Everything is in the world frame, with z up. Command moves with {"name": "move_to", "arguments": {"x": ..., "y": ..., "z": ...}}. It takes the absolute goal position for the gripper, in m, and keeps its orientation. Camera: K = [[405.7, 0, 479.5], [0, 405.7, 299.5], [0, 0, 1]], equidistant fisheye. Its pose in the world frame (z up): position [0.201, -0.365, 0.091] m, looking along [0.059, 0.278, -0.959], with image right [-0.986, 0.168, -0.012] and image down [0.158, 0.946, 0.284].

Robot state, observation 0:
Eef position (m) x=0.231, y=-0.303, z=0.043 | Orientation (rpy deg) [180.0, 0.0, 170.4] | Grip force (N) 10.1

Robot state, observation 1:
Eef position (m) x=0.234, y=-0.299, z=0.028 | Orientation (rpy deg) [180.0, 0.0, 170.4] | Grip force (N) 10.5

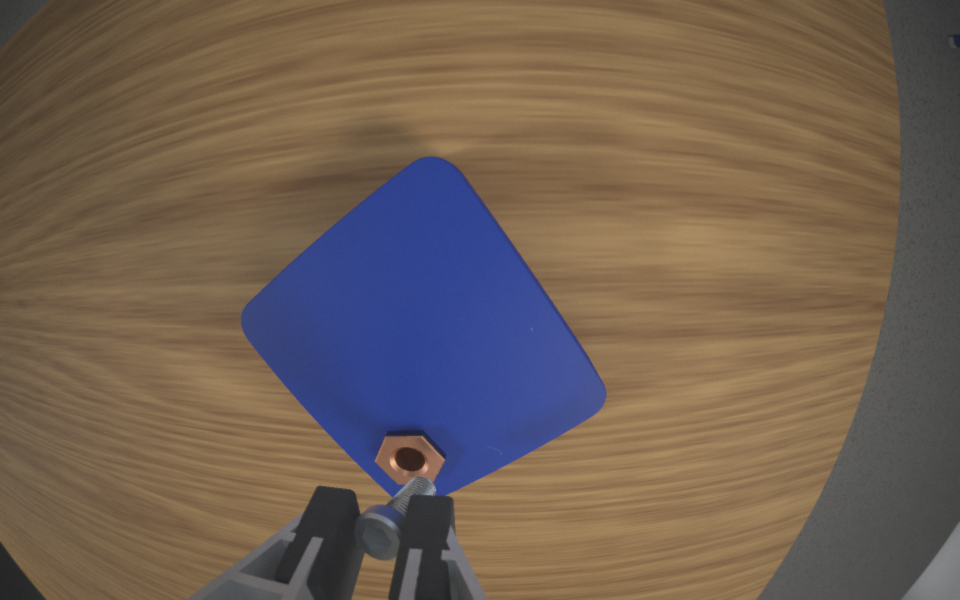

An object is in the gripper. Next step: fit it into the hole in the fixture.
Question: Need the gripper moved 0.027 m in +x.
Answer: {"name": "move_to", "arguments": {"x": 0.261, "y": -0.299, "z": 0.028}}
